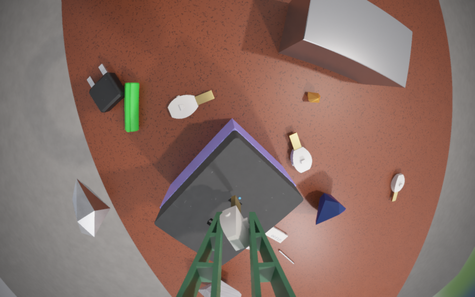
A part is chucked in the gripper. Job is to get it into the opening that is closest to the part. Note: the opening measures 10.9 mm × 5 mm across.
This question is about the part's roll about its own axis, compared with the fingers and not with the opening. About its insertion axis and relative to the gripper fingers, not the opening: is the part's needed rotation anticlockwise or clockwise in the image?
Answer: clockwise
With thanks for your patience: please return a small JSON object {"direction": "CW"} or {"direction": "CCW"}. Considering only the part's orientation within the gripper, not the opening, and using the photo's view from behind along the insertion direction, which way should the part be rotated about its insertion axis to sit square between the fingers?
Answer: {"direction": "CW"}
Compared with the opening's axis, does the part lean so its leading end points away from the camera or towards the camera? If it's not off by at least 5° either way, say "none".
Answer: none
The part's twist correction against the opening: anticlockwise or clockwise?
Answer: The twist correction is anticlockwise.
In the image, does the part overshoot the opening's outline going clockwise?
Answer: Yes.
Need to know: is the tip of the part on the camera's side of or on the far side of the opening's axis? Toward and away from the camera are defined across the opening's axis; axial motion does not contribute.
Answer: Camera's side
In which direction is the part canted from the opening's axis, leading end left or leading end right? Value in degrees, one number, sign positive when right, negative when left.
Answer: +3
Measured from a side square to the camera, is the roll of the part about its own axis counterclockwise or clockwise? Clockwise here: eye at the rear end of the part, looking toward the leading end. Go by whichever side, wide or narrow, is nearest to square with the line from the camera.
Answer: Counterclockwise
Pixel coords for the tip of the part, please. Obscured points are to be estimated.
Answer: [235, 200]
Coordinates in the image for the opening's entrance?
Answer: [235, 202]
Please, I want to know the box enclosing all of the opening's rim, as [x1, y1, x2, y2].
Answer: [228, 196, 241, 207]
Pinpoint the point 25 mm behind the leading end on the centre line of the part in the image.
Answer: [235, 218]
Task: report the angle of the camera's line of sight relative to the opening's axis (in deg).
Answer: 32
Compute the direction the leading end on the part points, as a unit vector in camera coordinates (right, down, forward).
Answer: [-0.01, -0.28, 0.96]
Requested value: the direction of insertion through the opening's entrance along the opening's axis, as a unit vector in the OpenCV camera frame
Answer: [-0.07, -0.30, 0.95]
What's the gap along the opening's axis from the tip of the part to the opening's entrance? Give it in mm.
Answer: 7.4 mm
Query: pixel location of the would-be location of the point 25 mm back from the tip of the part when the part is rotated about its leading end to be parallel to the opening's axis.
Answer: [238, 219]
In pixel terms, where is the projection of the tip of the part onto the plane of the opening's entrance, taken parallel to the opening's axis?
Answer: [235, 195]
